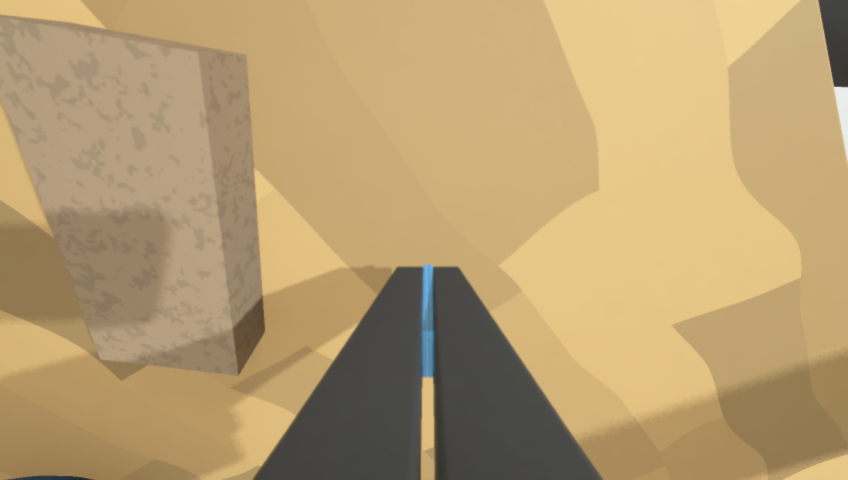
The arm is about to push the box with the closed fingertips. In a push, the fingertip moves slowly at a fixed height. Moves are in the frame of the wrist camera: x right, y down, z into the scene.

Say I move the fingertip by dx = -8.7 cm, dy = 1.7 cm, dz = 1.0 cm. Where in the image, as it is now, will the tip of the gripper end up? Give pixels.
(169, 331)

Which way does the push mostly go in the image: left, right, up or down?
left

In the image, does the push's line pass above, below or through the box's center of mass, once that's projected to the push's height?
Below it

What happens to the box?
It slides, and turns clockwise by about 30° (seen from above).
